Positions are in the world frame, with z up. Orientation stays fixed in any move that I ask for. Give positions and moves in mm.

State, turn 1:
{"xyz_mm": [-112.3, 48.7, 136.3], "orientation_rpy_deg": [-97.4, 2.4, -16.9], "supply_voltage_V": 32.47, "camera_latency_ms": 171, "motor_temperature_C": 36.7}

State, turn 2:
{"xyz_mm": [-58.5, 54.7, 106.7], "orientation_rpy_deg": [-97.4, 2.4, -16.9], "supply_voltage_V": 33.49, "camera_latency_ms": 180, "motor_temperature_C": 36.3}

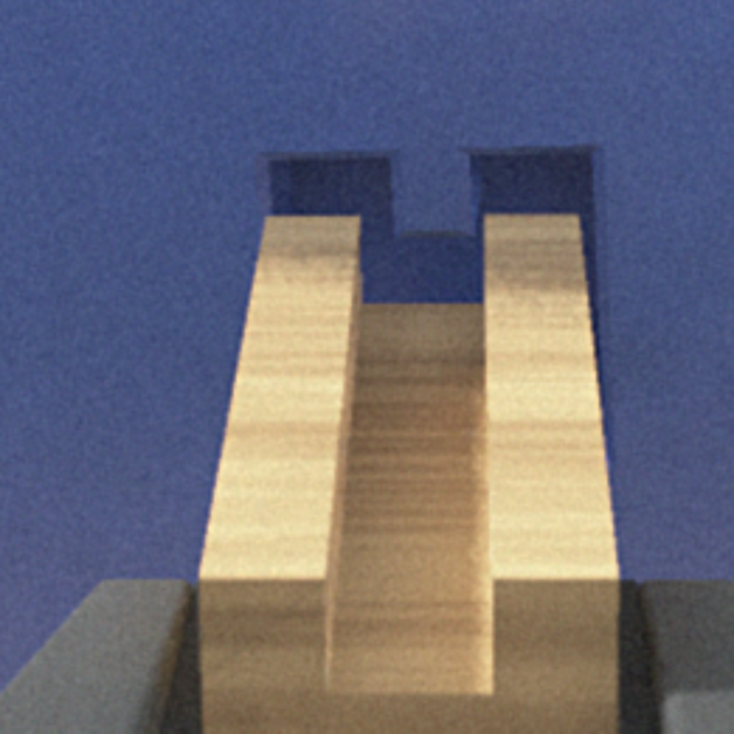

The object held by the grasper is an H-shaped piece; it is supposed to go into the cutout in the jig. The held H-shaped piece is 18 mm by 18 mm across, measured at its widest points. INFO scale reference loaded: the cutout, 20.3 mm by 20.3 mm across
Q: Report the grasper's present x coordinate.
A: -58.5

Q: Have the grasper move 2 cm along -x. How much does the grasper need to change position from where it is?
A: [-20.0, 0.0, 0.0]

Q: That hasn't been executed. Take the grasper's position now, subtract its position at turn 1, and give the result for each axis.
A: [53.8, 6.0, -29.6]

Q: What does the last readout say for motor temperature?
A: 36.3 C
